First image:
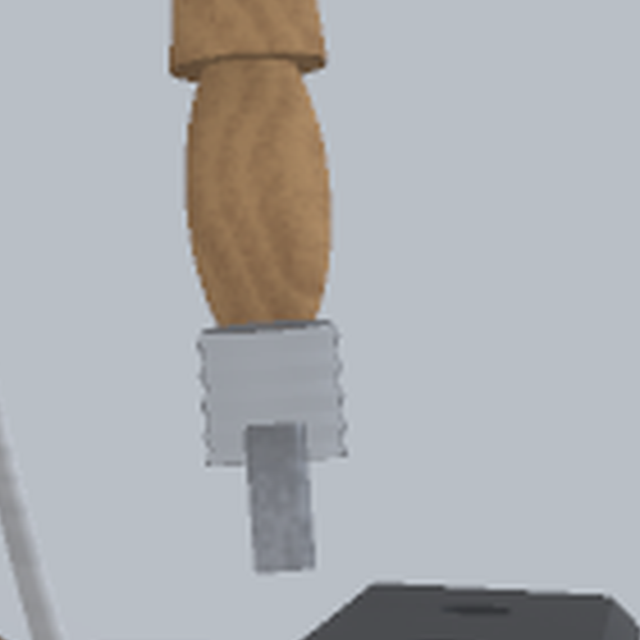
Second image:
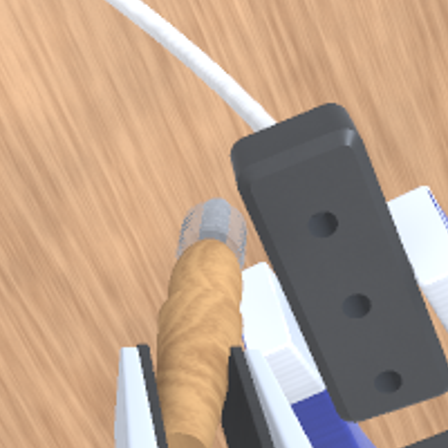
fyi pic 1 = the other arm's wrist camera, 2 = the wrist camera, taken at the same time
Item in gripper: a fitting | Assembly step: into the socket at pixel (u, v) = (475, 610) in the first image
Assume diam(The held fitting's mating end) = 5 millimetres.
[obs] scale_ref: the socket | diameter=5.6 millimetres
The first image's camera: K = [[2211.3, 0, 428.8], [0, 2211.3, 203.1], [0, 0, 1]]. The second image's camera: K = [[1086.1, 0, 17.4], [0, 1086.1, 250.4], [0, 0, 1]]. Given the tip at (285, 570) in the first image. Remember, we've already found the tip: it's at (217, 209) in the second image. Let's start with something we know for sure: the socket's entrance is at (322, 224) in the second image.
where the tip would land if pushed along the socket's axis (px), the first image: (284, 580)
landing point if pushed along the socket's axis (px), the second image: (216, 207)
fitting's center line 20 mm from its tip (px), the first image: (267, 326)
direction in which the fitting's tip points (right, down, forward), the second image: [0.22, -0.46, 0.86]
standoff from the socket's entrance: 0.0008 m

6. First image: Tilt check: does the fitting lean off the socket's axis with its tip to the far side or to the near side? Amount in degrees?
4° to the near side

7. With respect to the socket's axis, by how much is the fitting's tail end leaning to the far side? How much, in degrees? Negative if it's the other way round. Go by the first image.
+4

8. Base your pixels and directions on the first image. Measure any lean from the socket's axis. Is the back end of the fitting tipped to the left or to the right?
left

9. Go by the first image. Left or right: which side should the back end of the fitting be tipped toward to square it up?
Right
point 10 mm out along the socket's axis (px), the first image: (481, 476)
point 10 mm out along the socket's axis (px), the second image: (332, 249)

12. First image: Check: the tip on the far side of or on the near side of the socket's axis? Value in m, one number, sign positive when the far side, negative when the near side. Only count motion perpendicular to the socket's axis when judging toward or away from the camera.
+0.0137
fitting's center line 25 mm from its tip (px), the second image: (207, 272)

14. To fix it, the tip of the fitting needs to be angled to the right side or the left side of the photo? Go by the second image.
It needs to be angled to the left side.

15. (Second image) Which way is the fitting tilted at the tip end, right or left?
Right
